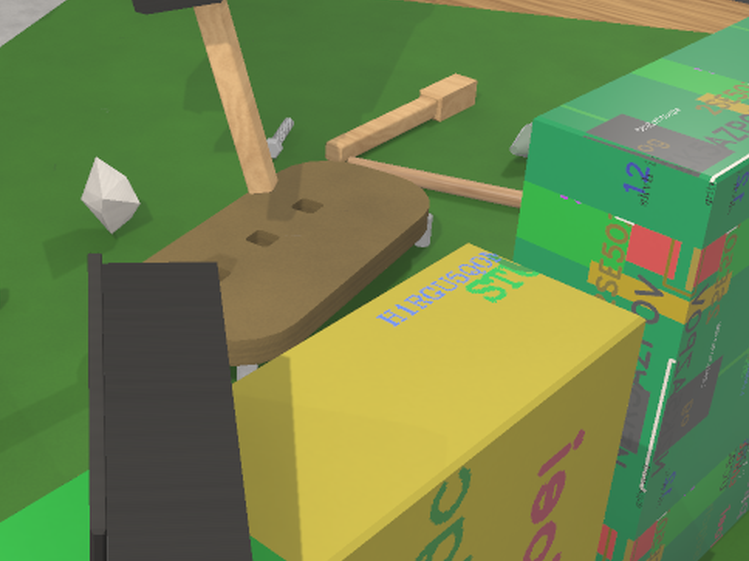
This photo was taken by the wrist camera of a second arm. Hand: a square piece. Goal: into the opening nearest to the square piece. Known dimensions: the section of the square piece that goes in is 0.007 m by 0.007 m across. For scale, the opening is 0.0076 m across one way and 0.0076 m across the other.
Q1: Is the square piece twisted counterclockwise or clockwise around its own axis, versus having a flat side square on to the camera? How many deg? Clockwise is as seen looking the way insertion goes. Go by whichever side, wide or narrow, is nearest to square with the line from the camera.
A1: Can't tell exactly from this view: probably between 27.0 deg clockwise and 1.0 deg counterclockwise. A closer look or another angle would help.
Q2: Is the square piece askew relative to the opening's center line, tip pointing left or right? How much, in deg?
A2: Right, 15.8 deg
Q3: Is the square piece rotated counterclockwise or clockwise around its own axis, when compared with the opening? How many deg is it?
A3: Unclear from this view: somewhere between 2.0 deg counterclockwise and 31.0 deg counterclockwise. I'd look again from closer, or from another side.
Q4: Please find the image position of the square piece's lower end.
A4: [263, 187]
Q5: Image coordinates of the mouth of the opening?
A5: [262, 238]
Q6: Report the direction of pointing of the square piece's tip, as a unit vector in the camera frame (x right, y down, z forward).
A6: [0.27, 0.84, 0.47]
